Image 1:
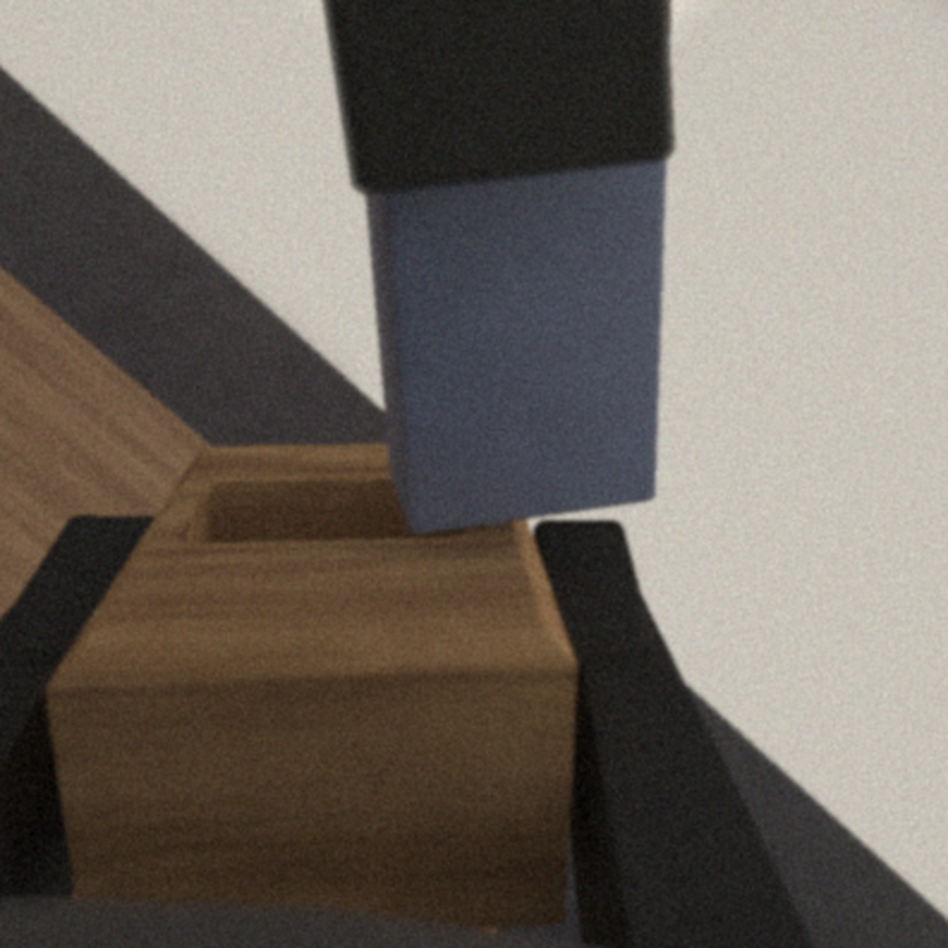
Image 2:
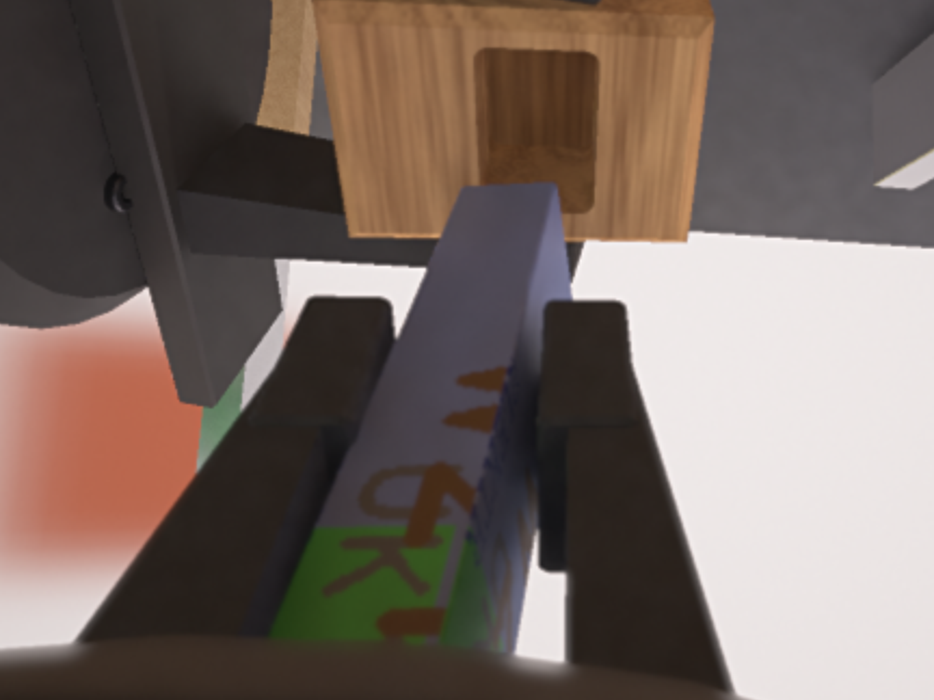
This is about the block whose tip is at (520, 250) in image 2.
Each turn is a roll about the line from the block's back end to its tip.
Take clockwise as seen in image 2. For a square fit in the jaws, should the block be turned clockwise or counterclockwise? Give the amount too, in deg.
8° clockwise
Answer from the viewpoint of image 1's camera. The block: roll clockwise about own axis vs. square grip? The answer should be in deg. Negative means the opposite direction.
-8
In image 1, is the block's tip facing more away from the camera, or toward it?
away
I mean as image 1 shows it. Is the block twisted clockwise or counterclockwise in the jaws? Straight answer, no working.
counterclockwise
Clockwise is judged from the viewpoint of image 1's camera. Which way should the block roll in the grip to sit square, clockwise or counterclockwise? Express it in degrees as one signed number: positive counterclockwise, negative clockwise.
-8
